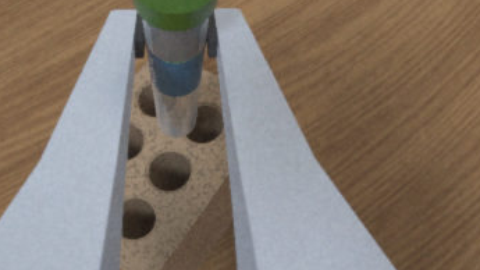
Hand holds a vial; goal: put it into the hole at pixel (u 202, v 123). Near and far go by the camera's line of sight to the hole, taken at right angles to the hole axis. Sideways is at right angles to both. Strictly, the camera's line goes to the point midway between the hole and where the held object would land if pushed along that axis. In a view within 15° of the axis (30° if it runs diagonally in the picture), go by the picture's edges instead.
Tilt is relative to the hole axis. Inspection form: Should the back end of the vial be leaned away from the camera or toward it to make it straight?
The back end should be leaned 12° away from the camera.
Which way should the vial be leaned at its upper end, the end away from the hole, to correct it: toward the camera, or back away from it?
Back away from it
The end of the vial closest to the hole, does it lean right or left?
It leans left.
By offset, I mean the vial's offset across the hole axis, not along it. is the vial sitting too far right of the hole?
no
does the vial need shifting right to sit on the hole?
yes
